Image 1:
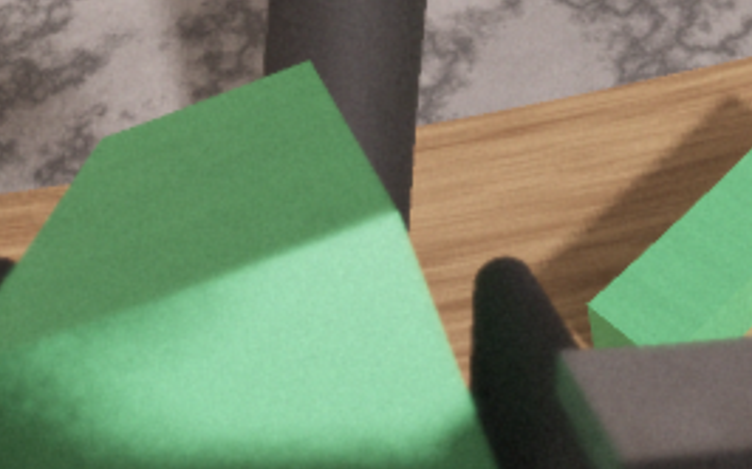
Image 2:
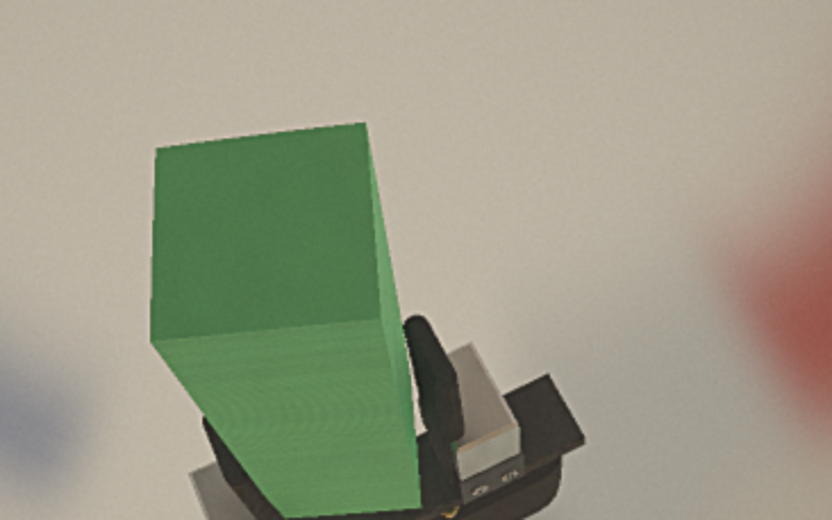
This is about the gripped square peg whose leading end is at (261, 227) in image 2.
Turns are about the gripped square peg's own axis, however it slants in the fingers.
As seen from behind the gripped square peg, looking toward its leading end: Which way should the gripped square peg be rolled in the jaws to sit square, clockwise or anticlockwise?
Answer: Clockwise
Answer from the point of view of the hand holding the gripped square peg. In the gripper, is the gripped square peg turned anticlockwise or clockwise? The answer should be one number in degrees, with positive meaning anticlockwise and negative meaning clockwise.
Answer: 21
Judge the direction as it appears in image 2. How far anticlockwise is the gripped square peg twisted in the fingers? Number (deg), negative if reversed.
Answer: -21
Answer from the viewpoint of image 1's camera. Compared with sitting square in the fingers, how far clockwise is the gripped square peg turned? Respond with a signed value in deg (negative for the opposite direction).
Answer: -21
